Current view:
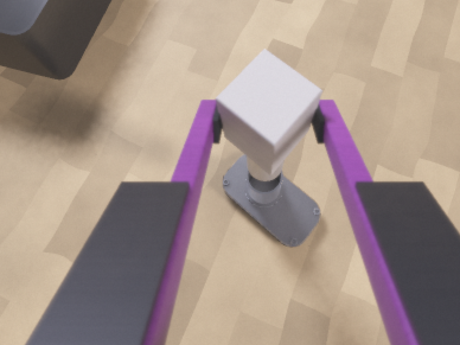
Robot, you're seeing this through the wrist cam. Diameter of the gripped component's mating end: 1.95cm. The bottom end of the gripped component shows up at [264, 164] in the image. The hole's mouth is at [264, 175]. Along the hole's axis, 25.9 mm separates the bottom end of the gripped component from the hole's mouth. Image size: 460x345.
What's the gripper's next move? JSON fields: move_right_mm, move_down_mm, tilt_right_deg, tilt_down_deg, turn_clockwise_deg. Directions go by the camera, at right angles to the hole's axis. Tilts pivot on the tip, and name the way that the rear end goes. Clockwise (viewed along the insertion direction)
{"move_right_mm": 0.1, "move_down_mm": 0.0, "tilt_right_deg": 0, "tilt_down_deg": 0, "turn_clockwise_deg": 0}
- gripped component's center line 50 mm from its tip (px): [266, 133]
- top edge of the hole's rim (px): [264, 159]
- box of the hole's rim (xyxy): [248, 159, 281, 192]
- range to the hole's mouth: 24.0 cm
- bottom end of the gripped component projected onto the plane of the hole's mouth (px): [264, 175]
